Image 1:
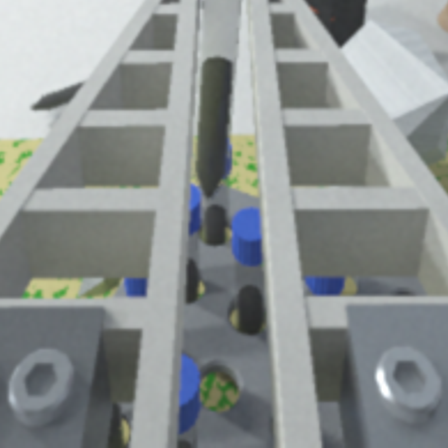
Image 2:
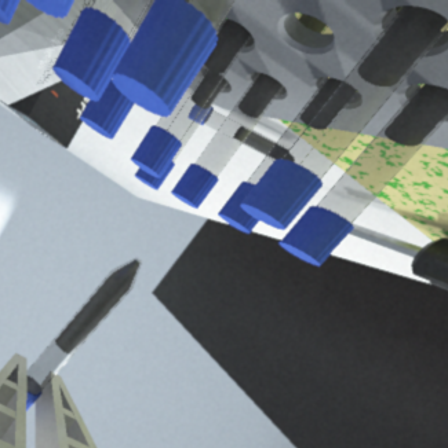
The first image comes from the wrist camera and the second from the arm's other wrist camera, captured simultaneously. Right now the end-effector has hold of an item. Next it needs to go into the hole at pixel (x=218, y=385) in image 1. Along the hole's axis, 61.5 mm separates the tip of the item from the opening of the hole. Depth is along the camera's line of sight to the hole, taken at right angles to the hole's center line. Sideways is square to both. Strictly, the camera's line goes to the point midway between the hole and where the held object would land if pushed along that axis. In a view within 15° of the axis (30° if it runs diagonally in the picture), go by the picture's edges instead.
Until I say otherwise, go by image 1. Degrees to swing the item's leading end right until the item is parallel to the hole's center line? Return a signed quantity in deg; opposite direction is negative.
4
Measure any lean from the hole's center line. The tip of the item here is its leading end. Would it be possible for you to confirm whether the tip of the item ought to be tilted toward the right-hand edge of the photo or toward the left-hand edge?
It ought to be tilted toward the right-hand edge.
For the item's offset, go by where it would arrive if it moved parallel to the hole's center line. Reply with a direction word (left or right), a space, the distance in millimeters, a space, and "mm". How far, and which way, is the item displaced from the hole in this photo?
left 2.0 mm
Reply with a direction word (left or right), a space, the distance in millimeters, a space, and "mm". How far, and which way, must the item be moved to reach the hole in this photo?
right 2.0 mm
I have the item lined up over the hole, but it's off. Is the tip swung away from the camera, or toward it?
Toward the camera.
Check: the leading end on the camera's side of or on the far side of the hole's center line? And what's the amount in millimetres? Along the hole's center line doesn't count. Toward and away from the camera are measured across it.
far side, 8.6 mm
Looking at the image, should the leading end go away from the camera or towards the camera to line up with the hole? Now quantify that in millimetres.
towards, 8.6 mm
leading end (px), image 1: (208, 198)
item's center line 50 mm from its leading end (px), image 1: (220, 21)
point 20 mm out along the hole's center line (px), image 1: (218, 339)
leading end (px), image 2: (139, 259)
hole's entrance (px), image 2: (305, 34)
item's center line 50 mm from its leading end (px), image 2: (44, 368)
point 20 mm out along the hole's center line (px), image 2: (243, 119)
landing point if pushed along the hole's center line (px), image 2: (288, 50)
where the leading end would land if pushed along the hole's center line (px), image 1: (211, 353)
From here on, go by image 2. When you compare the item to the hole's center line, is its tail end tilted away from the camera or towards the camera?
away
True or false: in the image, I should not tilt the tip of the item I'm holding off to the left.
False
